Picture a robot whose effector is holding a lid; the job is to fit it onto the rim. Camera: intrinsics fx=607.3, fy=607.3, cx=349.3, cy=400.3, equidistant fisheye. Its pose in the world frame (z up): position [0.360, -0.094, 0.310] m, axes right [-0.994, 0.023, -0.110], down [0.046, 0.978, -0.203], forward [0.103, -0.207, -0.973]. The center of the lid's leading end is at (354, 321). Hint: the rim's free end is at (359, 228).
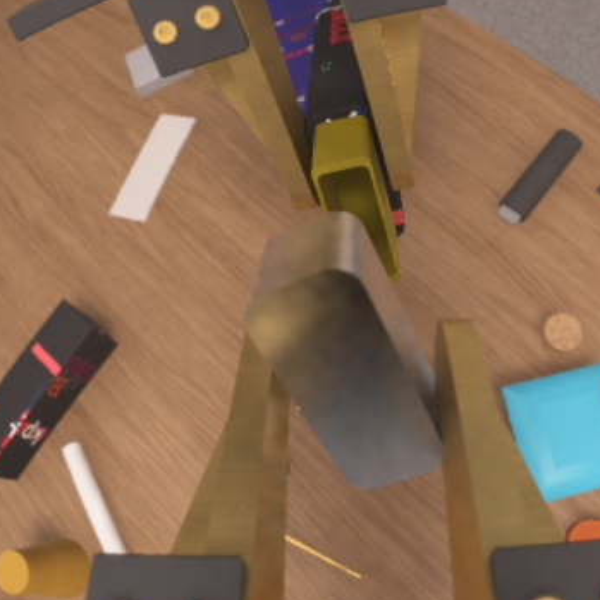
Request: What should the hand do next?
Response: Swing the lid's rear end 13° away from the camera, pivoting on its leading end. Twist it 10° clockwise, as seen from its rear end. Shift the lid 1.5 mm right and 5.6 mm away from the camera. Then slide it straight on.
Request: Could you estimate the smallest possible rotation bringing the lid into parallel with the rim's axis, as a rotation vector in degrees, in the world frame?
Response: [-13, 0, 0]
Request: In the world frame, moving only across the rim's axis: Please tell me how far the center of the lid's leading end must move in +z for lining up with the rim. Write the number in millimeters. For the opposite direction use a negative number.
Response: -5.2
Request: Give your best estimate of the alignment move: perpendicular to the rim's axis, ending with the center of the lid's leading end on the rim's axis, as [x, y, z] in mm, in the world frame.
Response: [-1.1, 2.4, -5.2]
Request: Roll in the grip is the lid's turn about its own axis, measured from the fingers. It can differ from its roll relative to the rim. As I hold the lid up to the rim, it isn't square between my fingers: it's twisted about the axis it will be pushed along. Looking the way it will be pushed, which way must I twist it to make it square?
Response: Clockwise
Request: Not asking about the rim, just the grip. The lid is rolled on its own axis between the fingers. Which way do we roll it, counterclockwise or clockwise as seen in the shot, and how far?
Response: Clockwise, 22°
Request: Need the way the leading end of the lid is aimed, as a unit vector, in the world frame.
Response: [0.04, -0.79, -0.61]
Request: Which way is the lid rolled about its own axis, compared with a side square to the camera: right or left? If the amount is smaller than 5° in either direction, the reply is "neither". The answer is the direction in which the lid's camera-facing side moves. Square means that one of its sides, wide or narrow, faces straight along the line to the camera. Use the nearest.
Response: left
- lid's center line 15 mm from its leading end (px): (353, 377)
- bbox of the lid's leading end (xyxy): [252, 201, 440, 417]
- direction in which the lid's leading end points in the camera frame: [0.01, -0.65, 0.76]
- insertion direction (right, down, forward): [-0.01, -0.80, 0.60]
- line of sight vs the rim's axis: 37°
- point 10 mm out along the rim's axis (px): (360, 258)
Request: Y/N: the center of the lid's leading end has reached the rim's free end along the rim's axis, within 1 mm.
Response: no
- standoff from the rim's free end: 33.4 mm
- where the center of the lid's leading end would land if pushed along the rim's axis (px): (351, 207)
